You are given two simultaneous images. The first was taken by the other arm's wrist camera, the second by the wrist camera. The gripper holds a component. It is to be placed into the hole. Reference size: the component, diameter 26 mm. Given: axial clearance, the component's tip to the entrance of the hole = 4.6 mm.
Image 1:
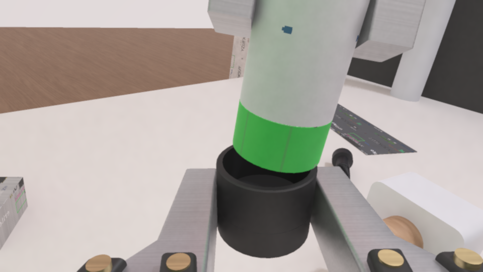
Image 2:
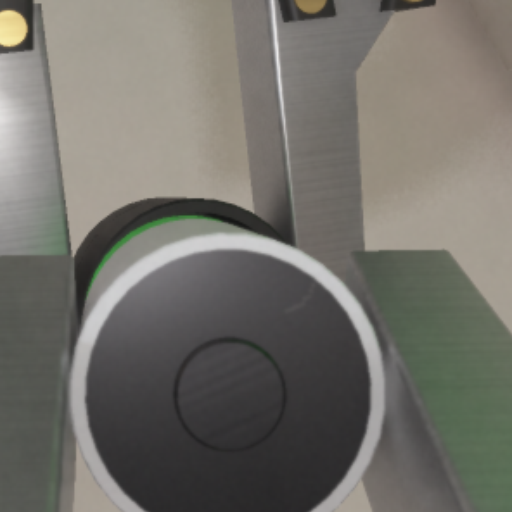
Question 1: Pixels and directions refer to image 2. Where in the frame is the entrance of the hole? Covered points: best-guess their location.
[198, 314]
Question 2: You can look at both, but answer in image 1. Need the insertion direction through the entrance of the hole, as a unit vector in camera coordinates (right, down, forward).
[-0.02, 0.90, 0.44]
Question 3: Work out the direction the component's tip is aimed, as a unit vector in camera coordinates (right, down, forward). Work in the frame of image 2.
[-0.03, 0.05, 1.00]
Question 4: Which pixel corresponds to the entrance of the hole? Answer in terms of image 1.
[266, 161]
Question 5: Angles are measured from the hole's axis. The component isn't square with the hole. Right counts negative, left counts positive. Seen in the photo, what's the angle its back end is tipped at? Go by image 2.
8°
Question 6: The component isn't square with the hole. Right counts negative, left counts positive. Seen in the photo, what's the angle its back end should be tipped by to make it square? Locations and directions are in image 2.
-8°
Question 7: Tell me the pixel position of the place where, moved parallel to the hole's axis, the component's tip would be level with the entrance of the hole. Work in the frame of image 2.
[179, 314]
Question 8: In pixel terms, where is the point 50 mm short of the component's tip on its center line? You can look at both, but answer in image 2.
[228, 392]
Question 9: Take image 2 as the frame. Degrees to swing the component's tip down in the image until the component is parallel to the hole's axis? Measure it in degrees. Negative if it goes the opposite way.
0
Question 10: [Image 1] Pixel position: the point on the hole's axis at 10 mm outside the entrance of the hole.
[268, 131]
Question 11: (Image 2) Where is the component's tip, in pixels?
[187, 318]
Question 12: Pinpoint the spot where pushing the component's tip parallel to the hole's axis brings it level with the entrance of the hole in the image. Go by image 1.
[274, 162]
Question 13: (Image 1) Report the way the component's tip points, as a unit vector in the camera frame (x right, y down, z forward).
[-0.16, 0.88, 0.44]
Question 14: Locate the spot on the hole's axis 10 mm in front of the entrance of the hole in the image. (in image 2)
[216, 323]
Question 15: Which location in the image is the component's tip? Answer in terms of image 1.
[275, 148]
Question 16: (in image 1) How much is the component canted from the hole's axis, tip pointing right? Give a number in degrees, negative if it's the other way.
-8
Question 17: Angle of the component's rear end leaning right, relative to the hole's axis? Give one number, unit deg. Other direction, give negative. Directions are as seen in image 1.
+8
